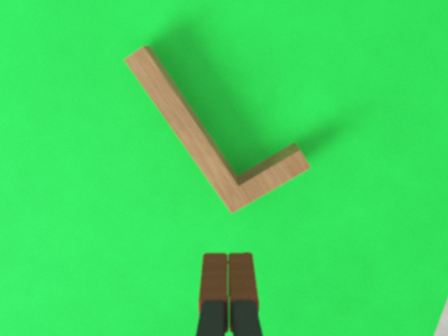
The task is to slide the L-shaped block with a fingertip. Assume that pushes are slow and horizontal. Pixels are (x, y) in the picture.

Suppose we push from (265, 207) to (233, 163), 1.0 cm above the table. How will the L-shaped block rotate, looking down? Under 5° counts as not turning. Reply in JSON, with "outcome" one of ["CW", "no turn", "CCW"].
{"outcome": "no turn"}
